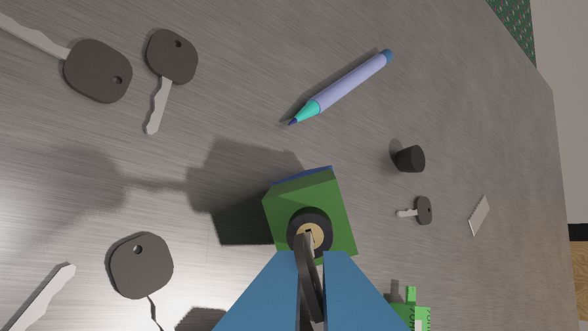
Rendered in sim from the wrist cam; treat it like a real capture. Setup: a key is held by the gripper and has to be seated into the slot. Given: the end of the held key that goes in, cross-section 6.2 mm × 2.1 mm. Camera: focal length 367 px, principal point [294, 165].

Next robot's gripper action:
It's lined up and straight, so guide it straight in.

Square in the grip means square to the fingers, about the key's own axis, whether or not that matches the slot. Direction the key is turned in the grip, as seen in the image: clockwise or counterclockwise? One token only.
counterclockwise

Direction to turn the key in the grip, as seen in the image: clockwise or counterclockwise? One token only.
clockwise

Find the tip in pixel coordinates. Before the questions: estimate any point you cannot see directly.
[310, 236]

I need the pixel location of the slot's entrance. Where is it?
[309, 236]

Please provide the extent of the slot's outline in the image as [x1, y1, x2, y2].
[304, 228, 314, 244]

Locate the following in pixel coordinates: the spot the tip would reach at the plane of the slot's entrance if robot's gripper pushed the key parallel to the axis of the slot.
[310, 236]
